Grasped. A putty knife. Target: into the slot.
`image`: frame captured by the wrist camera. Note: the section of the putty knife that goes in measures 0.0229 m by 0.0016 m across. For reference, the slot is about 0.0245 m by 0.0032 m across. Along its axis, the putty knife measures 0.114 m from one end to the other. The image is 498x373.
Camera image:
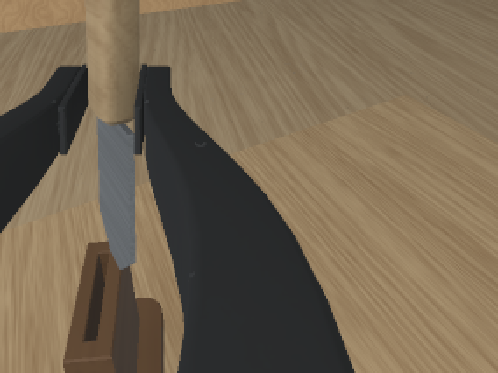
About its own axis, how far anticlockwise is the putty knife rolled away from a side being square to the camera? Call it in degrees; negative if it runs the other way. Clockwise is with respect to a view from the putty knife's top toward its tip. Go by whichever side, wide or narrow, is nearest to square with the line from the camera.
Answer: 20
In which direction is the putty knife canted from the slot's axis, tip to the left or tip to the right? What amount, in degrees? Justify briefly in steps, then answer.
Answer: Tip at (116, 259)
50 mm back along its center line: (113, 85)
If it were straight, that would be at (86, 95)
The difference has a component of 29.2 px to the right
At about 4.08 px/mm, that's 29.2 / 4.08 = 7.2 mm
Its top leans asin(7.2 / 50) = 8° that way, so its tip points to the left
So: Left, 8 degrees
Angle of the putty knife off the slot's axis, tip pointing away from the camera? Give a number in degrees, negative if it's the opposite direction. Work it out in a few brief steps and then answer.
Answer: If it were straight, the putty knife would be seen about 44° from end-on
It's seen about 48° from end-on
Its top leans 48 - 44 = 4° further from the camera, so its tip points nearer to the camera
So: -4
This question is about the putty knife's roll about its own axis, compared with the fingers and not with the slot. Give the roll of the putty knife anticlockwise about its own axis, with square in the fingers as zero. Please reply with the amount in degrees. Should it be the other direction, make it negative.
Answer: 28
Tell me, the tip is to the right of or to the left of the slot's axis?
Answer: Right
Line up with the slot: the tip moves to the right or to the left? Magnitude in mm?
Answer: Left, 6.4 mm
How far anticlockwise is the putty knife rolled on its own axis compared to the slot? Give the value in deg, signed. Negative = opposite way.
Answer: 28
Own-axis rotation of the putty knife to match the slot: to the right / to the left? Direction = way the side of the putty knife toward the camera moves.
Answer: Left
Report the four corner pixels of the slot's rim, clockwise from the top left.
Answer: (99, 252), (109, 251), (96, 339), (83, 340)
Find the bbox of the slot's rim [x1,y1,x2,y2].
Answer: [83, 251, 109, 340]
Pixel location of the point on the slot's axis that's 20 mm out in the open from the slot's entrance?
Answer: (85, 231)
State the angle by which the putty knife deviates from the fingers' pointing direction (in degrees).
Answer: 90 degrees
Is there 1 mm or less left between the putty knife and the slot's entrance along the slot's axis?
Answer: No
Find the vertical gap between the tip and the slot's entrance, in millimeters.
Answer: 6.9 mm
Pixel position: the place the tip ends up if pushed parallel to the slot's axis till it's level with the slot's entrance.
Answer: (120, 279)
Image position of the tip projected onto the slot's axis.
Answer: (94, 271)
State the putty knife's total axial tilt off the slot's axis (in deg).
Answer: 9 degrees
